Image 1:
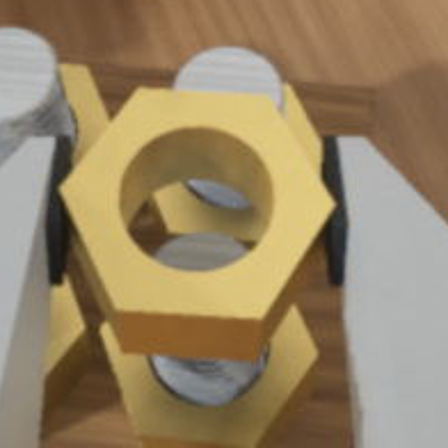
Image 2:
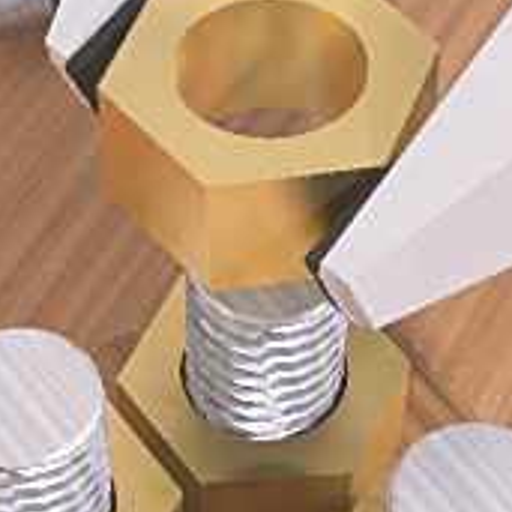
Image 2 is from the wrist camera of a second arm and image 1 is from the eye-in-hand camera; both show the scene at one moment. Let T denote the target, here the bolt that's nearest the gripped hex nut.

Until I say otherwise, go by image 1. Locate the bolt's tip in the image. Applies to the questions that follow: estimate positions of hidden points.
(201, 289)
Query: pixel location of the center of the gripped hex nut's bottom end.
(196, 247)
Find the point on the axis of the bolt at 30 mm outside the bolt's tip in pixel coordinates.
(187, 180)
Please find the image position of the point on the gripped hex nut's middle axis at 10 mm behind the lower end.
(196, 210)
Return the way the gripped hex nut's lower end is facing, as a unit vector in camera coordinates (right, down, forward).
[0.00, 0.62, 0.79]
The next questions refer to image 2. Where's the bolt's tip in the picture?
(269, 257)
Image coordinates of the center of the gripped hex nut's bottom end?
(270, 174)
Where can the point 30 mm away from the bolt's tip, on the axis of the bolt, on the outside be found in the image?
(279, 34)
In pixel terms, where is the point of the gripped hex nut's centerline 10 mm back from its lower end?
(270, 96)
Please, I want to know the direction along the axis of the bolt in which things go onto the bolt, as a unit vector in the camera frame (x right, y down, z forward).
[-0.02, 0.59, 0.81]
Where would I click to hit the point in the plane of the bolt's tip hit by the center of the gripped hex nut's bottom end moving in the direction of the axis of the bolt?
(266, 258)
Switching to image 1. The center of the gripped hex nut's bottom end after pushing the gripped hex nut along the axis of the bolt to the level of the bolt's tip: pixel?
(201, 287)
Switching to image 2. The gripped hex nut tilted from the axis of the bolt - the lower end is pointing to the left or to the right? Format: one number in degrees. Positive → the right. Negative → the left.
2
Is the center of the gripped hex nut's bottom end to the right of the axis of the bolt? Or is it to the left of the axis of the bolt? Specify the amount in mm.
0 mm
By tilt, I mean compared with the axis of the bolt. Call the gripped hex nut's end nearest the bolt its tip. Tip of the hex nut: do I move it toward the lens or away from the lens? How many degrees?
Away from the lens, 2°
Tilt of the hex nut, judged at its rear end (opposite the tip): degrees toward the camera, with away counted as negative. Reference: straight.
-2°
